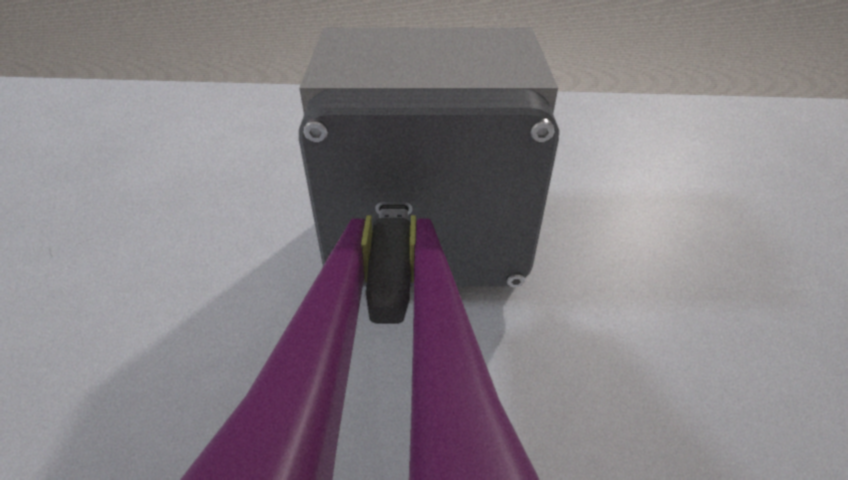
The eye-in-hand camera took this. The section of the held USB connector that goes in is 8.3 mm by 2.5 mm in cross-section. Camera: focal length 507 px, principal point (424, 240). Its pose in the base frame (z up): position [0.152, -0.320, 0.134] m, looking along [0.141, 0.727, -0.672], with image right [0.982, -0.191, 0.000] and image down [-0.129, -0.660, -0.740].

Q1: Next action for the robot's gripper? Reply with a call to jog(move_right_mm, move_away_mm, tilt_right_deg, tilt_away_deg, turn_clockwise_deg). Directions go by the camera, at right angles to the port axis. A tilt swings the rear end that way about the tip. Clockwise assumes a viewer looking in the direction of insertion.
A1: jog(0.0, 0.0, 0, 0, 0)

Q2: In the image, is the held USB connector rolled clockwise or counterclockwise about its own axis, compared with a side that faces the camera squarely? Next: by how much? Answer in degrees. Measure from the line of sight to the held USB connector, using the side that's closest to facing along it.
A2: 5.4 deg counterclockwise

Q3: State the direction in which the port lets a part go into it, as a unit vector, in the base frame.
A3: [0.19, 0.98, 0.00]

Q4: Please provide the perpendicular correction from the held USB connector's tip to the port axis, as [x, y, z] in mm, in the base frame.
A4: [0.0, 0.0, 0.0]

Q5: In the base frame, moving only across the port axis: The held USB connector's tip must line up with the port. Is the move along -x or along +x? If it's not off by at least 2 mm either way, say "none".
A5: none

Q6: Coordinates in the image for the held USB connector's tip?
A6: (393, 211)

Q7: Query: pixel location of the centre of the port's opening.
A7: (393, 208)

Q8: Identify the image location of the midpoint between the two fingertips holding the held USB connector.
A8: (392, 234)

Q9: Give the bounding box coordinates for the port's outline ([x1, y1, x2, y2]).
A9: [378, 204, 409, 213]

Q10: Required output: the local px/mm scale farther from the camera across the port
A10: 2.7

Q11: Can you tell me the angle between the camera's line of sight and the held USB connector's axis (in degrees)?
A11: 39.2

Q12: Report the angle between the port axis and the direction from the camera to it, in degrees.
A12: 38.9

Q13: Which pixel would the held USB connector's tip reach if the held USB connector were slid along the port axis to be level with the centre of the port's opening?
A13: (393, 208)

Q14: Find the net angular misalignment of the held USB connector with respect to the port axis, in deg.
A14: 0.0
